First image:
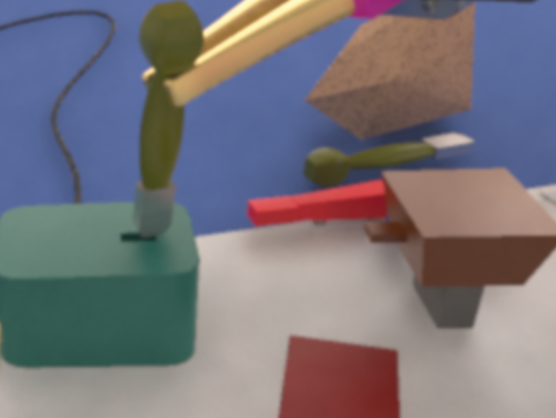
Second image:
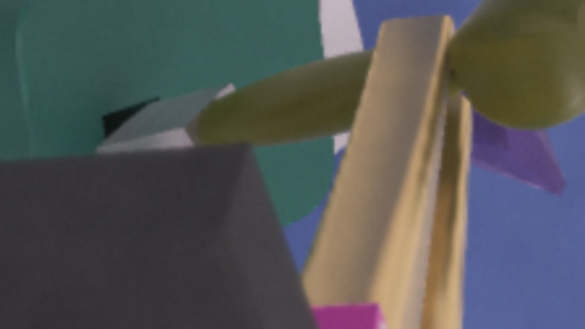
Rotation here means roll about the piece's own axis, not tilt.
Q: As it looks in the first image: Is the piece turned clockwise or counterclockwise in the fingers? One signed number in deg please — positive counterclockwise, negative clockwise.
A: -9
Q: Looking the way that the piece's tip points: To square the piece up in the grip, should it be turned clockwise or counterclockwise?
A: Counterclockwise
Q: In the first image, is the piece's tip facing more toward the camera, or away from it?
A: Away
